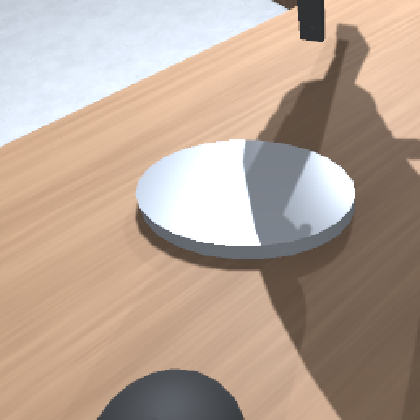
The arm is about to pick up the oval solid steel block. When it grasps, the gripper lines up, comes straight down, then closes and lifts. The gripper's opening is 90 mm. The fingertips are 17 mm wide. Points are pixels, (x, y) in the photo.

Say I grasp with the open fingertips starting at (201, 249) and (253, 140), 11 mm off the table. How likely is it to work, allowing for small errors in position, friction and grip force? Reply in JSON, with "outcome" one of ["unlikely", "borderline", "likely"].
{"outcome": "borderline"}
